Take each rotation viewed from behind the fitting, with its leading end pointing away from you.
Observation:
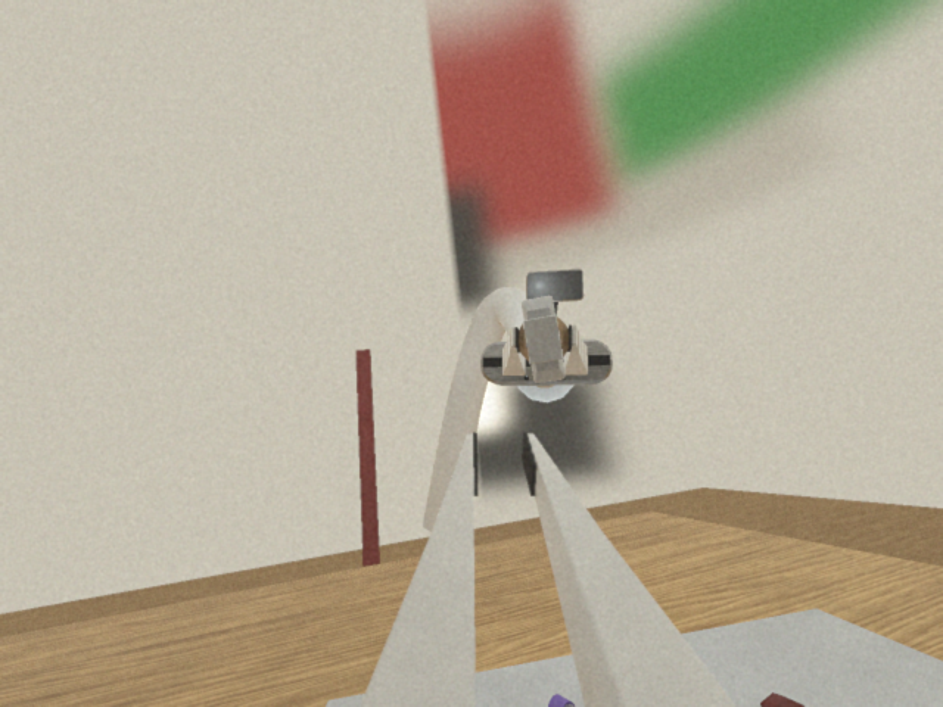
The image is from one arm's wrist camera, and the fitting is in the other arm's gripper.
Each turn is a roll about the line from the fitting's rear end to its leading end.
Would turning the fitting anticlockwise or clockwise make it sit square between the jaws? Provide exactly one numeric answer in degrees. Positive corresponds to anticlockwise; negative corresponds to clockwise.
8
